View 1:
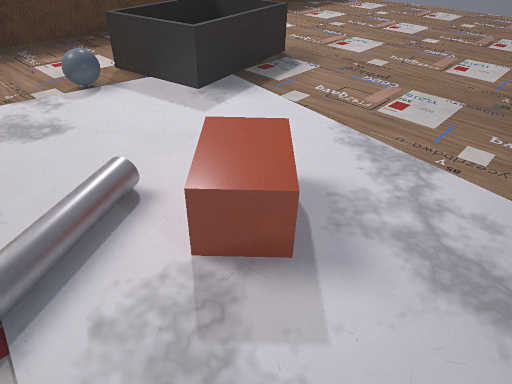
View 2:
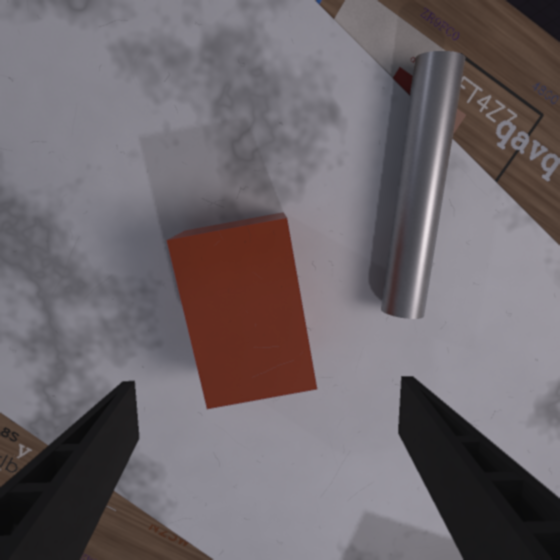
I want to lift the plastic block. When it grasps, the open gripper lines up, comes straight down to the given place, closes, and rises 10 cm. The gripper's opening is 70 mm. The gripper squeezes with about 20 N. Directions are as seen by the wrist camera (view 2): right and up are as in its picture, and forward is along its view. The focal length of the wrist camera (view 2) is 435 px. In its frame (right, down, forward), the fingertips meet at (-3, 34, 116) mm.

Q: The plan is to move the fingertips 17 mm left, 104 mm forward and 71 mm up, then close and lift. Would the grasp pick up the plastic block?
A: No

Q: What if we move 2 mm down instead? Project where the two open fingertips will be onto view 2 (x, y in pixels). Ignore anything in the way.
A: (137, 419) and (399, 414)

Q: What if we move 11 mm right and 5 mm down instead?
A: (180, 429) and (441, 424)

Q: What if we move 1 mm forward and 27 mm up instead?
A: (138, 307) and (398, 304)
